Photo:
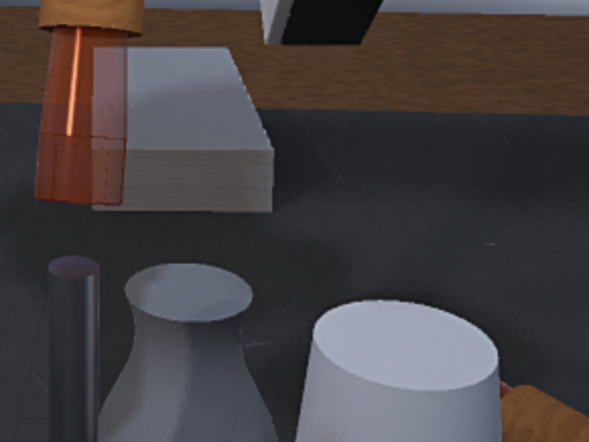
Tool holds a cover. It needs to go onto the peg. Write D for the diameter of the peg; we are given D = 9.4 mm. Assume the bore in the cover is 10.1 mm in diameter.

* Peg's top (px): (73, 266)
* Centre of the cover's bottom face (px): (78, 201)
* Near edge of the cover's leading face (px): (79, 203)
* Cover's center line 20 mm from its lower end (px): (85, 96)
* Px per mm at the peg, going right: 5.5

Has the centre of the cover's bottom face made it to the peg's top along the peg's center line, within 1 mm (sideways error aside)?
No
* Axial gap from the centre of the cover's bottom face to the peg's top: 8.6 mm
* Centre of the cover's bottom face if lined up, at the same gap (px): (73, 222)
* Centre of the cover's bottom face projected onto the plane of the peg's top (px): (78, 244)

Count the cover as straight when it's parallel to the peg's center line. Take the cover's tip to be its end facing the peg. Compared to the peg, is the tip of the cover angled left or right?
Left.

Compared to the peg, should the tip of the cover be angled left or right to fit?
Right.

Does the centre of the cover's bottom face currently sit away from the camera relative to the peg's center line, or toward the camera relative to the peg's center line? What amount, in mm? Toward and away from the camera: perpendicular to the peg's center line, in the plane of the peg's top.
Away, 9.7 mm

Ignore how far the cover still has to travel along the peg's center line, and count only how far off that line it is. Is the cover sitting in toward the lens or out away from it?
out

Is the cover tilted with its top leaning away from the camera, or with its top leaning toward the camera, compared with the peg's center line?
Away

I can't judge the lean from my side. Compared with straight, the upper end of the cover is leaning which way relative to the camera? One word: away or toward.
away
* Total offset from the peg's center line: 9.7 mm
